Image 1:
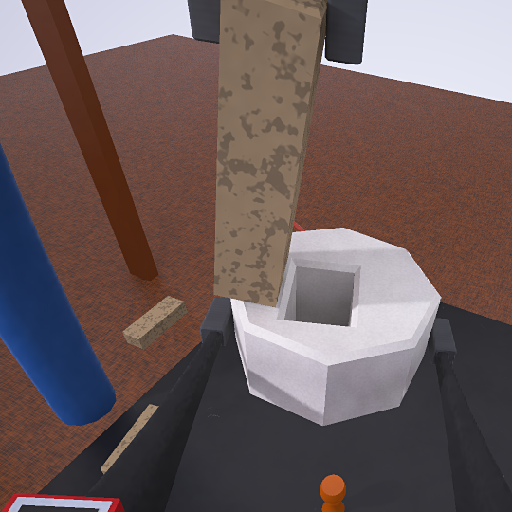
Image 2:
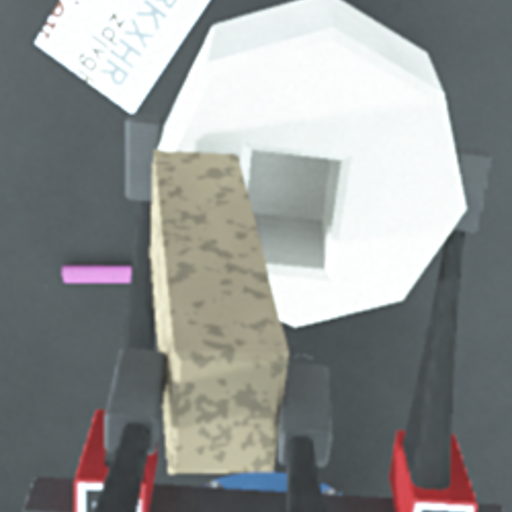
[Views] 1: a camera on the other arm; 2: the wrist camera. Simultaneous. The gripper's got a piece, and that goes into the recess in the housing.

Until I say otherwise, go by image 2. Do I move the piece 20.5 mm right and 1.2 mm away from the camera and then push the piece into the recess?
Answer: Not yet. Swing the piece's tail end 8° left, pivoting on its tip. Then make that move, and push it straight in.
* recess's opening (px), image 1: x=322, y=290
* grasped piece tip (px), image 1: x=253, y=276
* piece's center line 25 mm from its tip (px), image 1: x=261, y=203
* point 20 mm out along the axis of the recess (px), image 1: x=325, y=232
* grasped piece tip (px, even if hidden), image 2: x=193, y=203
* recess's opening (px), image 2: x=290, y=215
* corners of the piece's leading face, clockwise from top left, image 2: x=158, y=152, x=232, y=156, x=225, y=251, x=155, y=249
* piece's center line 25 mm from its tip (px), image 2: x=202, y=264
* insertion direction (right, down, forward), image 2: [-0.06, -0.60, 0.80]
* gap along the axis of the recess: 1.6 mm
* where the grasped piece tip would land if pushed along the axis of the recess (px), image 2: x=193, y=200
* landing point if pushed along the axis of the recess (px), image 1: x=253, y=280
